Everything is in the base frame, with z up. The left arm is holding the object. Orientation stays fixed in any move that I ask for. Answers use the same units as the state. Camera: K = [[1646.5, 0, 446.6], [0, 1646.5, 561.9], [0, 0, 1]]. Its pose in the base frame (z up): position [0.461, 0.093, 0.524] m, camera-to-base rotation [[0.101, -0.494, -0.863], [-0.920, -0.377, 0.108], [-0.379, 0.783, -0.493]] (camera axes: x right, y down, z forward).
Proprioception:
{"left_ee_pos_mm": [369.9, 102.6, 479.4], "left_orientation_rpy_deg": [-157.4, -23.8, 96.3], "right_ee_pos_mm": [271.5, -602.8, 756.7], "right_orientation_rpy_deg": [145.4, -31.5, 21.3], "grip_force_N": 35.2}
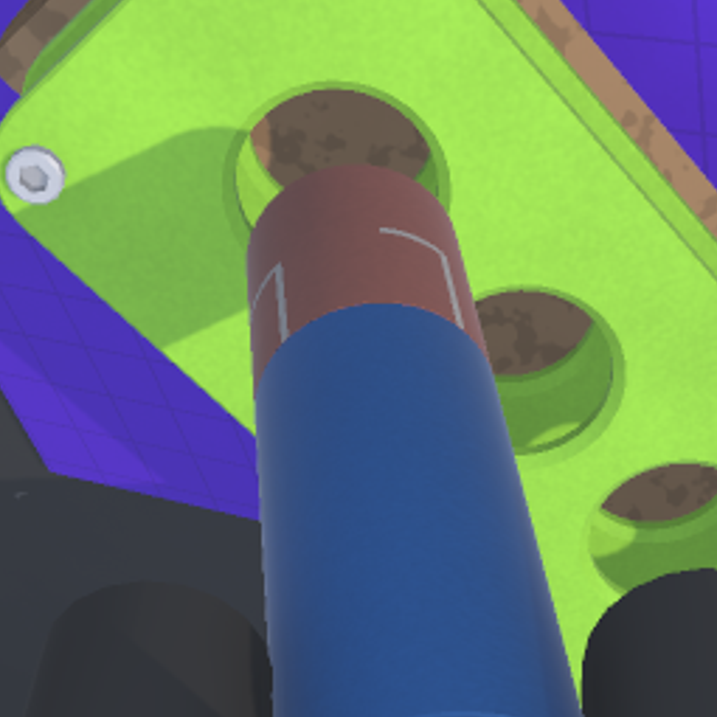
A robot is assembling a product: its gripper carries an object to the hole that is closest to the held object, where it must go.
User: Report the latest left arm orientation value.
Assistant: [-157.4, -23.8, 96.3]
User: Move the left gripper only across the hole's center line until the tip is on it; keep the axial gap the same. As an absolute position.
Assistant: [368.2, 104.0, 480.8]
